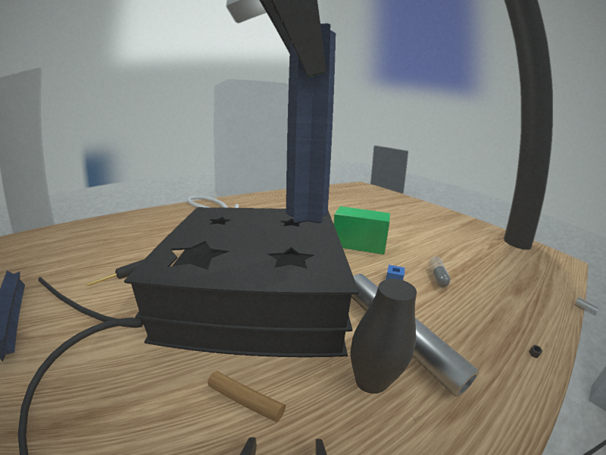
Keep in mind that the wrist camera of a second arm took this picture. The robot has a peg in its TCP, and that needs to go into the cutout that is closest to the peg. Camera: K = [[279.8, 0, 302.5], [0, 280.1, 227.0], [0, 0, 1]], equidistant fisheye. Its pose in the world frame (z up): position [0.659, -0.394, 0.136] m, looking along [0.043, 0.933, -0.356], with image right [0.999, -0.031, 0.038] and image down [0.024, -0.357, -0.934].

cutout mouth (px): [290, 257]
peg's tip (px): [307, 217]
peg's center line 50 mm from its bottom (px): [310, 135]
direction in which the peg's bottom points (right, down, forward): [-0.03, 0.93, 0.37]
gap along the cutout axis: 29.2 mm
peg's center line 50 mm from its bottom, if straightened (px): [310, 135]
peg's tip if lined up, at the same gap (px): [291, 216]
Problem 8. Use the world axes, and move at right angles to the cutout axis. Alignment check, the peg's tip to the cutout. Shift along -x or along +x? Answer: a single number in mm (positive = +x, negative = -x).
-9.3
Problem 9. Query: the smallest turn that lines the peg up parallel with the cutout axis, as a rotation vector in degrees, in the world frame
[-1, 0, 0]
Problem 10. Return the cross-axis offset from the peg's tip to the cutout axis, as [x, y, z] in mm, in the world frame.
[-9.3, 2.8, 0.0]
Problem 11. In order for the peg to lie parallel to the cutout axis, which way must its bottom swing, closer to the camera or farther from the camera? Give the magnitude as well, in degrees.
closer, 1°
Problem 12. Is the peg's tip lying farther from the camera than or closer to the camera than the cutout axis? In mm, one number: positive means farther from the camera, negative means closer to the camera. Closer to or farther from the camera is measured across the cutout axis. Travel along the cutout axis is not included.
-2.6
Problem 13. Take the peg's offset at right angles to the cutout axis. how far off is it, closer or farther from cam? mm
closer, 2.6 mm
